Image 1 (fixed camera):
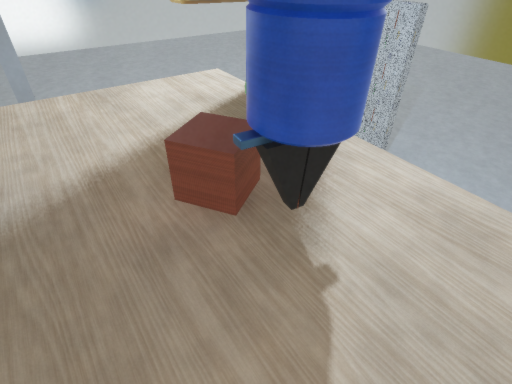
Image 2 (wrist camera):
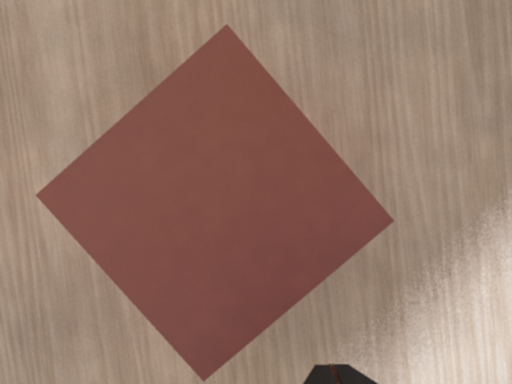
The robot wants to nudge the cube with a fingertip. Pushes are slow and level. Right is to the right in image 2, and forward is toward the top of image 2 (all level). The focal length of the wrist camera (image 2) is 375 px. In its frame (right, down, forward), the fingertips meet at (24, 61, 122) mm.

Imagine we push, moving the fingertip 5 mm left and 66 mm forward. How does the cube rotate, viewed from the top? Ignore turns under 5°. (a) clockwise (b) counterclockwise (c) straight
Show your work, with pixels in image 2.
The push goes from (331, 378) to (317, 177).
In image 2, it goes mostly up.
The center of mass is at (225, 198). Projected to the push's height, it's at (229, 195).
The push's line passes right of the center of mass.
Pushing up, right of the center of mass, turns it counterclockwise.
Answer: b
